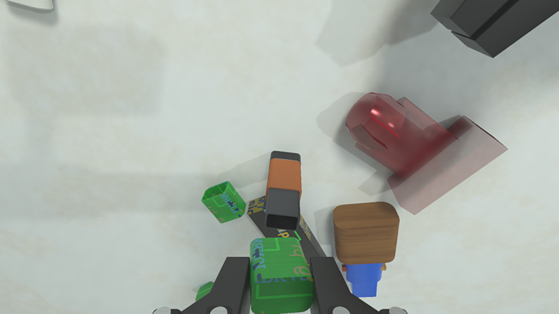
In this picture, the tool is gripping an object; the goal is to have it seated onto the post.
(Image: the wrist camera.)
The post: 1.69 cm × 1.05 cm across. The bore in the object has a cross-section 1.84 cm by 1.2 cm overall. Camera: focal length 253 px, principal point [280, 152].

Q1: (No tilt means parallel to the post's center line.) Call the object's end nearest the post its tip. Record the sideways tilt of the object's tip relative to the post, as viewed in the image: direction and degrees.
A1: Left, 10°
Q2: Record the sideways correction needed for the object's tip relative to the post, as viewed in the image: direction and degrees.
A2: Right, 10°
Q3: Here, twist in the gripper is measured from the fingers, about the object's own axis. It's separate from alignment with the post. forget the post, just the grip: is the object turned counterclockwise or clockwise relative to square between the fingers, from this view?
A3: clockwise
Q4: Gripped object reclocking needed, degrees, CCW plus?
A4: +3°
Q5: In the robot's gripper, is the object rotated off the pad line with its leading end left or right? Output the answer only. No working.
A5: left
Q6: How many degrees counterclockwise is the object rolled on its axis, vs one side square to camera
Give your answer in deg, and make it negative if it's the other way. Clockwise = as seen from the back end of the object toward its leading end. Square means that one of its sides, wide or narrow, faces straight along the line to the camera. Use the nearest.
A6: -12
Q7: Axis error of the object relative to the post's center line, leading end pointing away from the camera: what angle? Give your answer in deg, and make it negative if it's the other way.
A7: +19
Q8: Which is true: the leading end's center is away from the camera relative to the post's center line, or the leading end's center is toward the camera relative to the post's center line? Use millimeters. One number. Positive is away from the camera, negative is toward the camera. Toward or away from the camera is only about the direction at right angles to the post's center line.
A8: -0.2
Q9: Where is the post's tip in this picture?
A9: [281, 222]
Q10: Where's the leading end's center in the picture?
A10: [274, 252]
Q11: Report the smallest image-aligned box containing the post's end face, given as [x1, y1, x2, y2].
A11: [263, 212, 300, 231]
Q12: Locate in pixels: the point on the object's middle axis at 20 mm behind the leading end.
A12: [281, 288]
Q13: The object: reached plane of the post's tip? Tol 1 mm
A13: no
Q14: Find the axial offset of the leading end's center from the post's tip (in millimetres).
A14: 17.2 mm
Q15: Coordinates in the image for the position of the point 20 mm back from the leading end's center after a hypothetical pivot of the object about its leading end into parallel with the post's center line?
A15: [271, 300]
